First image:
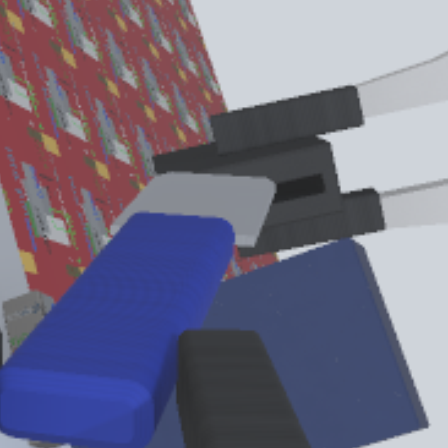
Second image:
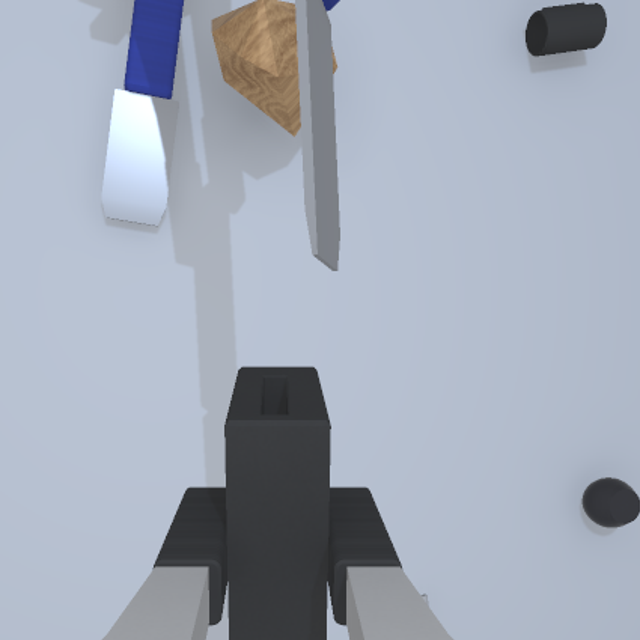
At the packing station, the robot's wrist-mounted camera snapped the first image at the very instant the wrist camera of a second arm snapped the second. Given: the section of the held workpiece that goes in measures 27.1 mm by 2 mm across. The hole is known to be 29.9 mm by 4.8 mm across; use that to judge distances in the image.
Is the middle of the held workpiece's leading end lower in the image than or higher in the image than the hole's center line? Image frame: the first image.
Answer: Higher
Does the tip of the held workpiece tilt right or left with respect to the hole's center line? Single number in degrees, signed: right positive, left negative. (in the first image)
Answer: 12.5
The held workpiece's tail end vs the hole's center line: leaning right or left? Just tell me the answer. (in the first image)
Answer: Left
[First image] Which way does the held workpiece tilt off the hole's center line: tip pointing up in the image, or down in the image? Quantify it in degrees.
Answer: Up, 5.7°
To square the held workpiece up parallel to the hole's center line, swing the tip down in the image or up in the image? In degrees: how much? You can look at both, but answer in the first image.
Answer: Down, 5.7°
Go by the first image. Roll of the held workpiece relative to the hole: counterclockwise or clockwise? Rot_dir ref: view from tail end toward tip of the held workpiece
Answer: Clockwise
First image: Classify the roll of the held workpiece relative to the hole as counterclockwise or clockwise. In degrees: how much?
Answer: Clockwise, 14.3°
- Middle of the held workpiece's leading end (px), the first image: (218, 177)
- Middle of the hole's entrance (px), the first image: (264, 195)
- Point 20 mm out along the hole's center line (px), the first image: (276, 206)
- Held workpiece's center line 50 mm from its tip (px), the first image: (184, 230)
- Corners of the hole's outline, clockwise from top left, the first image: (204, 199), (321, 173), (325, 192), (208, 217)
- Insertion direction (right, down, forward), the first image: [0.04, -0.10, 0.99]
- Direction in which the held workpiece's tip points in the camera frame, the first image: [0.26, -0.19, 0.95]
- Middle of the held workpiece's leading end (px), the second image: (325, 263)
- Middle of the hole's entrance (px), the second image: (274, 393)
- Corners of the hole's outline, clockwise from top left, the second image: (263, 376), (286, 376), (288, 414), (260, 414)
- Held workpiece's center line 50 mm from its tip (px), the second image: (314, 11)
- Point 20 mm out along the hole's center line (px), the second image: (274, 289)
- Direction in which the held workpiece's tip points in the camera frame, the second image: [0.05, 1.00, 0.03]
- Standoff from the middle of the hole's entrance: 24.0 mm
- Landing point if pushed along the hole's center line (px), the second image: (323, 379)
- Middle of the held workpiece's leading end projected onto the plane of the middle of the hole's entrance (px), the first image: (210, 166)
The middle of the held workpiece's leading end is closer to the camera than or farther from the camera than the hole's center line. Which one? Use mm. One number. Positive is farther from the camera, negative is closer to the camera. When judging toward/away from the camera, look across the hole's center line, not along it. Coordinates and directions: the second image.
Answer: 12.1
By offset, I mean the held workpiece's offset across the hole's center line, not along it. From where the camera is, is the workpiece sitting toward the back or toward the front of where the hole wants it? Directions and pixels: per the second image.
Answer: back
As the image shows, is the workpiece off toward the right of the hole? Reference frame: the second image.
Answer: Yes
